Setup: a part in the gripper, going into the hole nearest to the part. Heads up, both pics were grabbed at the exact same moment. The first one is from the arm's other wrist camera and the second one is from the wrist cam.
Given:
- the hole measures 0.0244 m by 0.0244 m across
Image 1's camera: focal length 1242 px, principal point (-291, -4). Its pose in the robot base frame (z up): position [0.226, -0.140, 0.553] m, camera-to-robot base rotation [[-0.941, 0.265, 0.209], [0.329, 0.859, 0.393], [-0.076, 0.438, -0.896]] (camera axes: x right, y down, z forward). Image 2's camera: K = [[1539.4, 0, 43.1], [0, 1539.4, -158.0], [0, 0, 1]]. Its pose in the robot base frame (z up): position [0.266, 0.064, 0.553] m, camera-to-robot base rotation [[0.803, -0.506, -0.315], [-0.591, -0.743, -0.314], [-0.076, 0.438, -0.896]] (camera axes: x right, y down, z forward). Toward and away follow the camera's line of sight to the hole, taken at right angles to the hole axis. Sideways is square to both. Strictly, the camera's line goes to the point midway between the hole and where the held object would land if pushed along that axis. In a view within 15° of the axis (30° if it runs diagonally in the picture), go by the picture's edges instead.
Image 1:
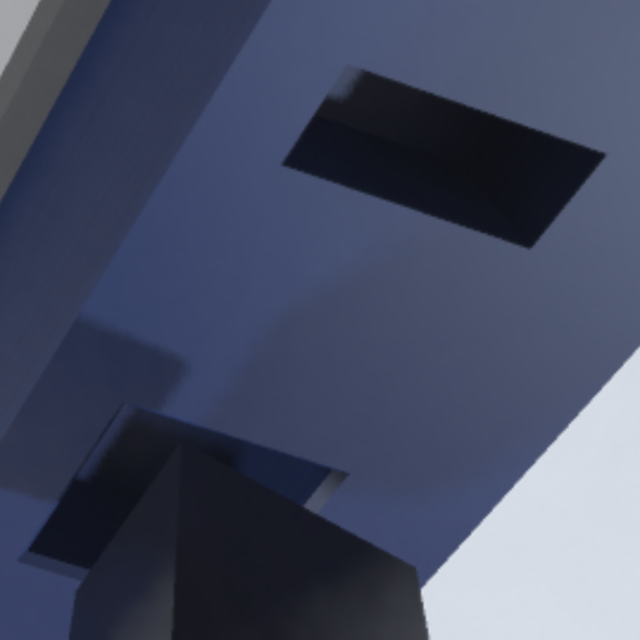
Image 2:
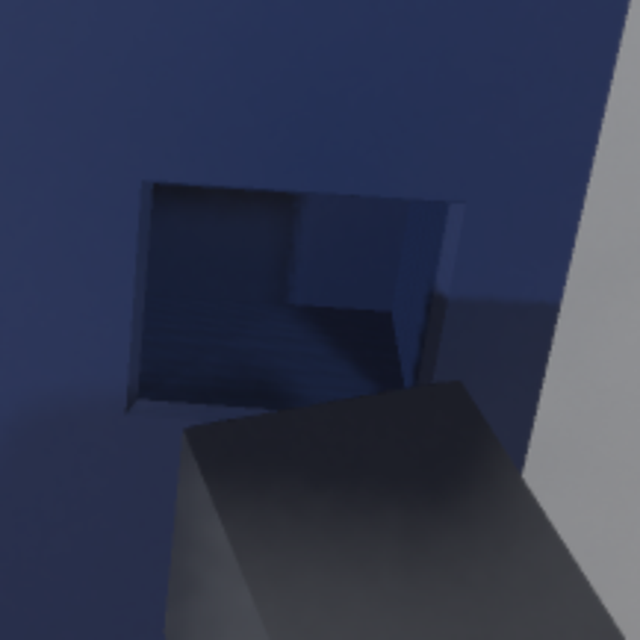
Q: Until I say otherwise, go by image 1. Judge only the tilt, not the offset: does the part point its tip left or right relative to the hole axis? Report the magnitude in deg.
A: 13° right
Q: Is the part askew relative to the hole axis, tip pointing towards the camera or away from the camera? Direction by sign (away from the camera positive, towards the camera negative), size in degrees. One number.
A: 12
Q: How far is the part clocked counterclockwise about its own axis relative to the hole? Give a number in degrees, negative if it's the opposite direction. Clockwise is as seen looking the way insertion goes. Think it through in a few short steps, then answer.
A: Across its tip, its midline runs from (138, 517) to (336, 627)
Matched to the hole, that would run from (138, 517) to (336, 627)
So it's rolled about 0°
=> 0
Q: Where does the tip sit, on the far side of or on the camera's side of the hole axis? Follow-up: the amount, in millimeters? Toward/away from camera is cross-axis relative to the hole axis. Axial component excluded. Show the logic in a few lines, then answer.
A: Image 1: tip at (235, 571), hole at (177, 518)
Image 2: tip at (303, 496), hole at (287, 314)
Let g be the gap along the axis, d the offset away from image 1's camera, and s the offset to the right in image 1
s ≈ 3.9 mm
In image 1 it looks 5.6 mm out along the axis: 0.76 g + 0.64 d - 0.01 s = 5.6
In image 2 it looks 14.0 mm out along the axis: 0.68 g - 0.62 d + 0.38 s = 14.0
Solving: g = 12.7 mm, d = -6.3 mm
=> 6.3 mm to the camera's side
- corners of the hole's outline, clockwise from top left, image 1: (127, 410), (336, 476), (222, 617), (28, 558)
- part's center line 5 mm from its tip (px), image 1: (236, 609)
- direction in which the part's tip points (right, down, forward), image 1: [0.36, -0.31, 0.88]
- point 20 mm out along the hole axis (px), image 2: (305, 507)
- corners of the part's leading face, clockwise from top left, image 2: (191, 425), (437, 382), (403, 560), (174, 607)
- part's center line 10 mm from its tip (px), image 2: (354, 604)
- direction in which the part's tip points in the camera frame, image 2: [-0.24, -0.44, 0.87]
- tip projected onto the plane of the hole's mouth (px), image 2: (292, 378)
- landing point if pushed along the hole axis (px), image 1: (200, 471)
